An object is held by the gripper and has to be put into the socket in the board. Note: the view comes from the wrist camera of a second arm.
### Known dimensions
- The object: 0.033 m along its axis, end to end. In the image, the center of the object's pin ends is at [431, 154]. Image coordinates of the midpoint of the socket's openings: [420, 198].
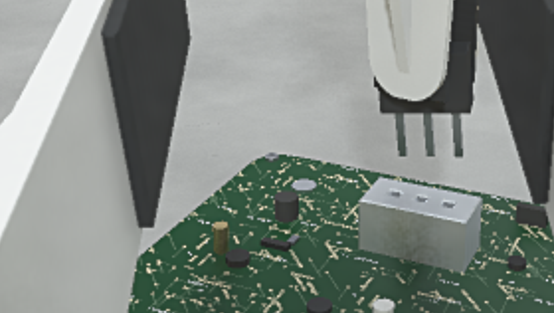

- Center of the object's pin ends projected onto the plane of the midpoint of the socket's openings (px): [430, 190]
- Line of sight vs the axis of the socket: 62 degrees
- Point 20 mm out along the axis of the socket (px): [422, 133]
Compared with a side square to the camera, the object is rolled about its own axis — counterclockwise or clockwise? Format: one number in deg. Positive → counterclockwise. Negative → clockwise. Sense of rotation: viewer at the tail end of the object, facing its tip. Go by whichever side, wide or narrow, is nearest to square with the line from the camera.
-10
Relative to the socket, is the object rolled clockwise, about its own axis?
No
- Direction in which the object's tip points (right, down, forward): [0.09, 0.94, 0.32]
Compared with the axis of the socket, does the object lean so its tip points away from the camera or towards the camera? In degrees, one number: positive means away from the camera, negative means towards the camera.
2
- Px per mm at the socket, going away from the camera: 1.7
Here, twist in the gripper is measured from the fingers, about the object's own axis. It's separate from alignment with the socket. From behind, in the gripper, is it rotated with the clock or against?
against
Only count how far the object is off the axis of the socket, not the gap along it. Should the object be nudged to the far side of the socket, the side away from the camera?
No
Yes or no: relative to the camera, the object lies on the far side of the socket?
Yes
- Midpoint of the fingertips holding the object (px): [424, 84]
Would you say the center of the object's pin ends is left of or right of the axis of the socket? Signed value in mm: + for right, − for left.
2.6
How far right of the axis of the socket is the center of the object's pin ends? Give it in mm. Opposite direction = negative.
2.6
